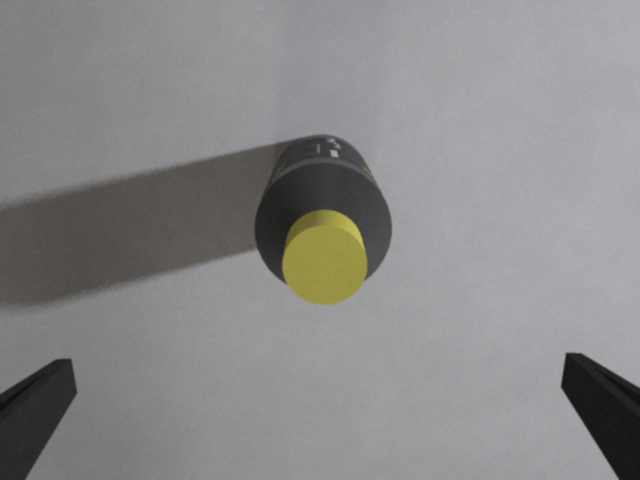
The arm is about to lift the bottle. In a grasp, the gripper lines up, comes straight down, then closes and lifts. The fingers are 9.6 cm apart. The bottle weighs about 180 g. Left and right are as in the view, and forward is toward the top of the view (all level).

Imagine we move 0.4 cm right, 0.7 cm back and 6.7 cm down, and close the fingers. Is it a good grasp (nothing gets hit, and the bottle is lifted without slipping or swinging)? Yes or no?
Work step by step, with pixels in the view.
Open fingertips: [181, 280] and [480, 276]
Their height above the table: 13.7 cm
Way in: clear.
Between the pads: nothing. They close 0.6 cm short of it.
Answer: No

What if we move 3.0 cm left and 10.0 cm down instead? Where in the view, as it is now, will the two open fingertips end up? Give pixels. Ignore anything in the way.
[111, 228] and [366, 225]

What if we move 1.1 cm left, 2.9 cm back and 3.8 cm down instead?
[111, 391] and [451, 387]

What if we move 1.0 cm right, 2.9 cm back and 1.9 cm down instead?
[167, 432] and [553, 428]

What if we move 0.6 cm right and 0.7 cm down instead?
[117, 358] and [578, 352]
